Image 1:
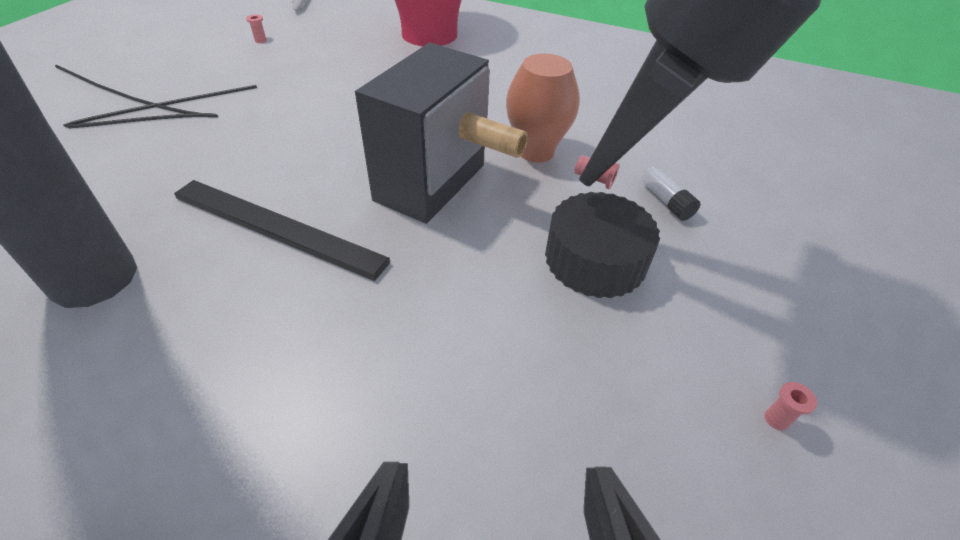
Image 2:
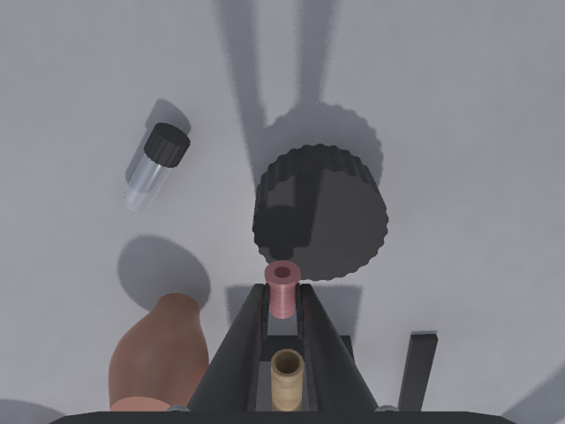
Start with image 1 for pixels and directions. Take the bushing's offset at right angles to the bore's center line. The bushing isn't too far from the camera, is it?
Yes, it is.
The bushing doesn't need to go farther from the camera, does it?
No, it doesn't.
